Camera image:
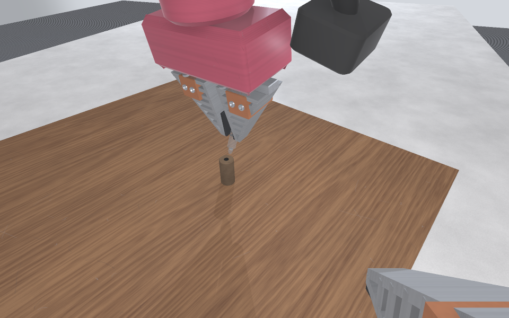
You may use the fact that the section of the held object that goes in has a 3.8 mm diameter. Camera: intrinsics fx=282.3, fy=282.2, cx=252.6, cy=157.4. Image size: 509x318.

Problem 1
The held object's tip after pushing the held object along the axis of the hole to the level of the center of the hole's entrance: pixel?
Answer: (230, 157)
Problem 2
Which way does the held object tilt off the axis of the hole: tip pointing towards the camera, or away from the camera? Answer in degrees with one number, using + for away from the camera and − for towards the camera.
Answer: -14
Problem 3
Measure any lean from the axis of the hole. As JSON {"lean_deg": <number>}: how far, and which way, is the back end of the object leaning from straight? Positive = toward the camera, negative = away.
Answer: {"lean_deg": -14}
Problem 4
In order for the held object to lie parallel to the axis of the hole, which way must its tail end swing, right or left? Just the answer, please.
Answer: left
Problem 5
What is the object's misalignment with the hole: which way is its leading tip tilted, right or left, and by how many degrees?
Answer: Left, 16 degrees
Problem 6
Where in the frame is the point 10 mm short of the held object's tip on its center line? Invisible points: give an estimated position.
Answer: (232, 142)
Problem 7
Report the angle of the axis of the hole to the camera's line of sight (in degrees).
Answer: 53
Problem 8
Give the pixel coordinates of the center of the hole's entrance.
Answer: (226, 159)
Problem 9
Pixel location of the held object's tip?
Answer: (229, 153)
